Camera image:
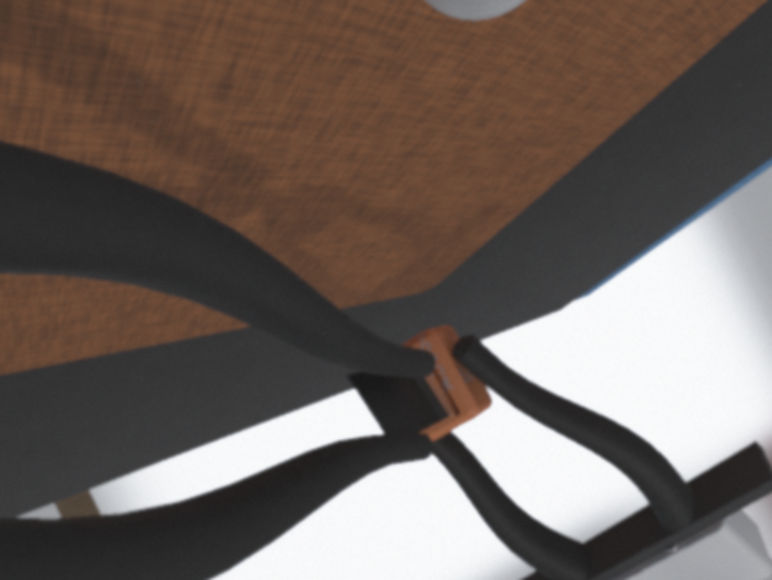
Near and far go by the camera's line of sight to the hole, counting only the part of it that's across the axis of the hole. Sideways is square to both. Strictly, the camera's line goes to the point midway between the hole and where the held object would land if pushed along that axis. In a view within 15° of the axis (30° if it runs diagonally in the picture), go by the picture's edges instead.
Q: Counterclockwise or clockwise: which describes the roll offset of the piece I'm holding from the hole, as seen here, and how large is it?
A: Counterclockwise, 5°.
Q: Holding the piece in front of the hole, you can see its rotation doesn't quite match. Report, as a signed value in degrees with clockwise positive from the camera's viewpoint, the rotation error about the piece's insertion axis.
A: -5 degrees
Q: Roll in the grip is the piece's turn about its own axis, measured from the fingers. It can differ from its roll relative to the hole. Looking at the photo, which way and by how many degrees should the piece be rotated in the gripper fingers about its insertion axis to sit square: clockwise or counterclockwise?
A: clockwise, 32°
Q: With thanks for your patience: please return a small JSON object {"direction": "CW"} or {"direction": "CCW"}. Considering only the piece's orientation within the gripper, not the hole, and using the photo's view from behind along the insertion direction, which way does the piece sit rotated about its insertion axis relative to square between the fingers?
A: {"direction": "CCW"}
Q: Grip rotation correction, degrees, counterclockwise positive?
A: -32°
